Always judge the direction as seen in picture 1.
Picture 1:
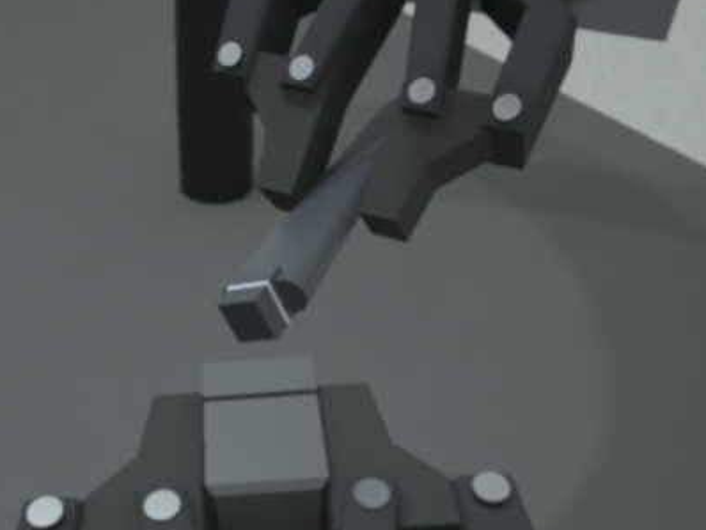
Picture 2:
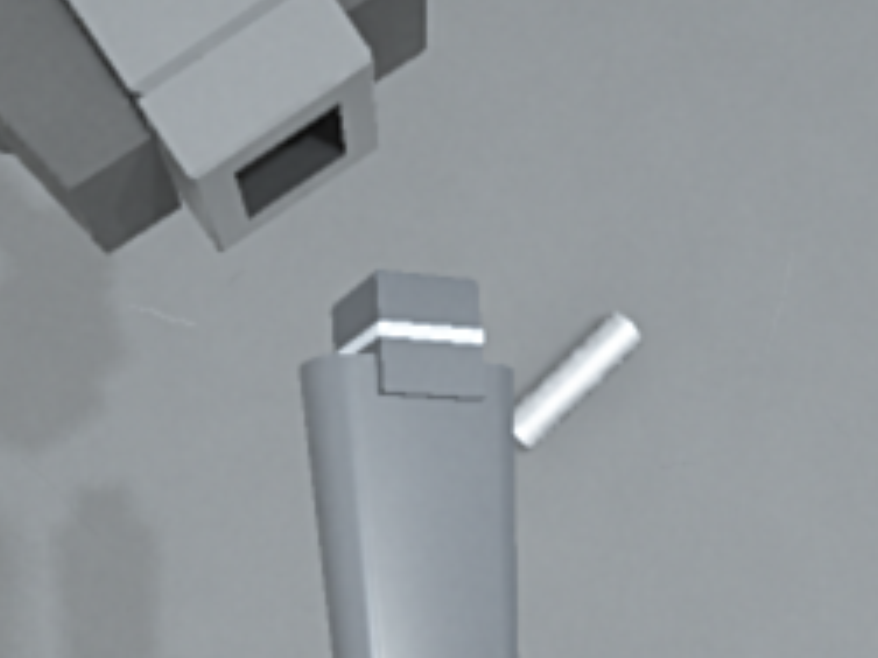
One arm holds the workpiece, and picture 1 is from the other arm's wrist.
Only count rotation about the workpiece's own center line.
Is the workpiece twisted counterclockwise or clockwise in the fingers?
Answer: counterclockwise
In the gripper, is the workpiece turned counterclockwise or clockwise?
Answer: counterclockwise
